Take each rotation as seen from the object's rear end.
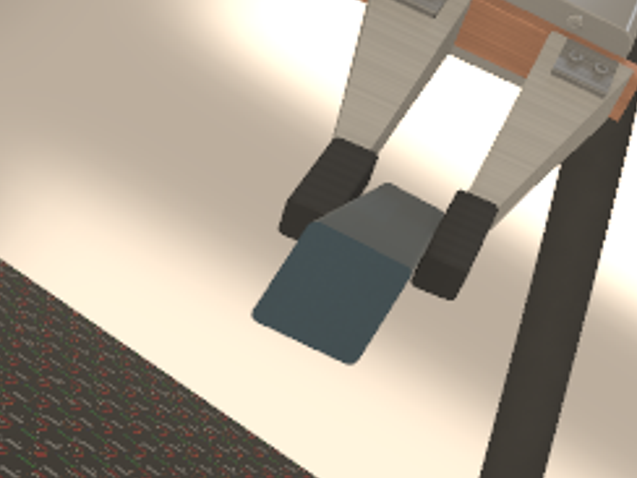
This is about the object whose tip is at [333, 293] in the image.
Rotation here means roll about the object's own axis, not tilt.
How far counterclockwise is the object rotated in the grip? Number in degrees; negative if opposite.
5
